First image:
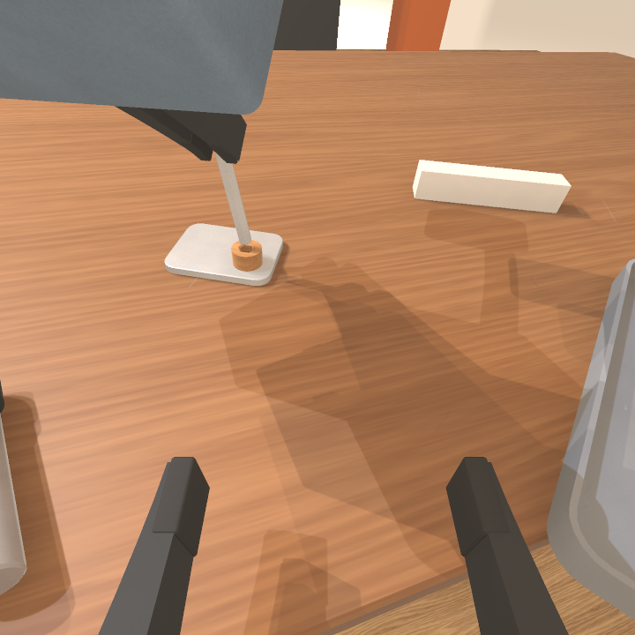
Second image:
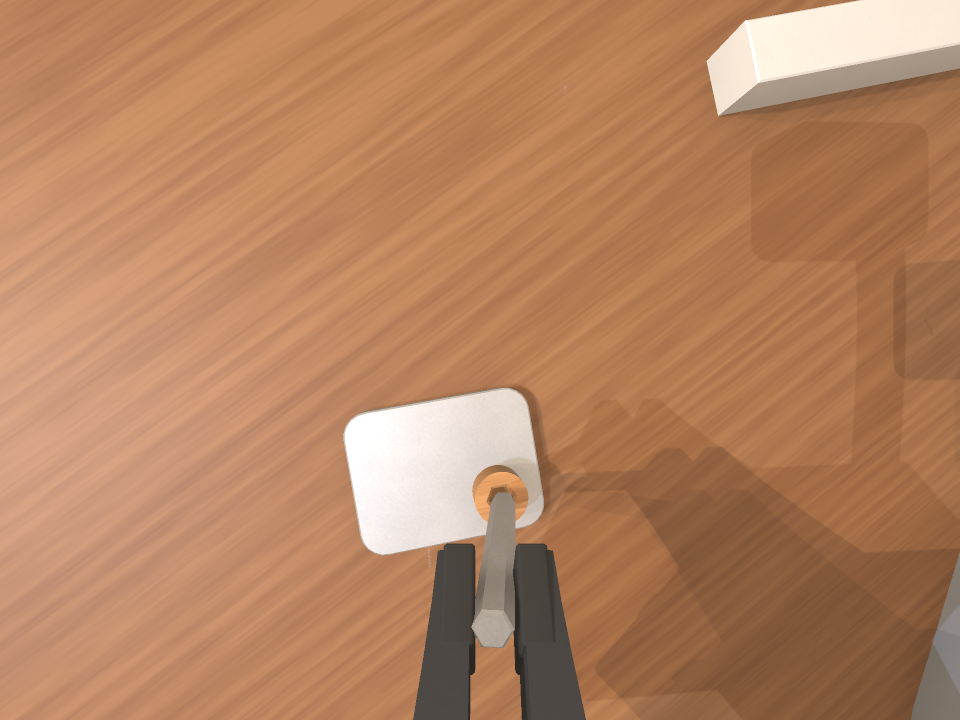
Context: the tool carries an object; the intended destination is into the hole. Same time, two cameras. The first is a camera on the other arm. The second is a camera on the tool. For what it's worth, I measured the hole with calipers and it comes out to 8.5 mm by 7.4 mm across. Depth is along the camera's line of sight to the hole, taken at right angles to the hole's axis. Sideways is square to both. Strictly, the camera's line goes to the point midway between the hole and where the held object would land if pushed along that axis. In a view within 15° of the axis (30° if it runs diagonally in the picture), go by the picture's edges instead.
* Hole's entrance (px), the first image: (246, 247)
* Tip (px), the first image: (245, 241)
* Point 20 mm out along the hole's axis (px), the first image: (244, 217)
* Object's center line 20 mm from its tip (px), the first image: (237, 210)
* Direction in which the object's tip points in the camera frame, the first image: [0.10, 0.73, 0.67]
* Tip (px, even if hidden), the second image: (503, 502)
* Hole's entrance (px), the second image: (501, 498)
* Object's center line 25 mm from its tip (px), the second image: (500, 530)
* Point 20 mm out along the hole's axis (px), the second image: (511, 518)
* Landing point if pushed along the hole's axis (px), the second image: (501, 498)
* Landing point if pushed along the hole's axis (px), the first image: (246, 247)
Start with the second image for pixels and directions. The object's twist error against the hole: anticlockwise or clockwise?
The twist error is clockwise.
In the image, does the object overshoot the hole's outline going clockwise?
Yes.
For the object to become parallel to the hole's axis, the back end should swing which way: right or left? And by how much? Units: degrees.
Right, 9°
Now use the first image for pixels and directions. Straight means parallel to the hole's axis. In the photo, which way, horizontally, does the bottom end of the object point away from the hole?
Right
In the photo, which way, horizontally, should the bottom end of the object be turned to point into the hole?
Left
